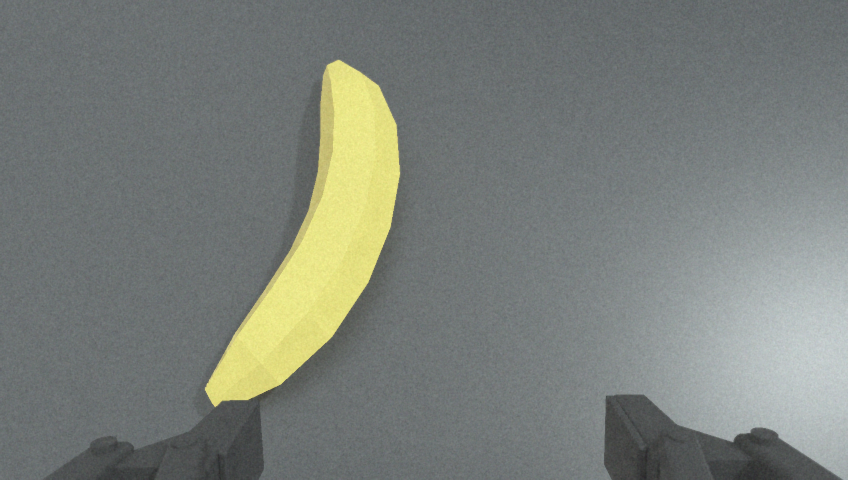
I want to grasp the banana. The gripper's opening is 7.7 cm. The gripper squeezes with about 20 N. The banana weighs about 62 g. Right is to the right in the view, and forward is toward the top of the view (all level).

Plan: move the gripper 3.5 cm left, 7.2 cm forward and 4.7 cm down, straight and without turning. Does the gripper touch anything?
No

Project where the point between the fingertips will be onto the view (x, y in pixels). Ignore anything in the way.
(329, 236)

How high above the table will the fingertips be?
1.8 cm
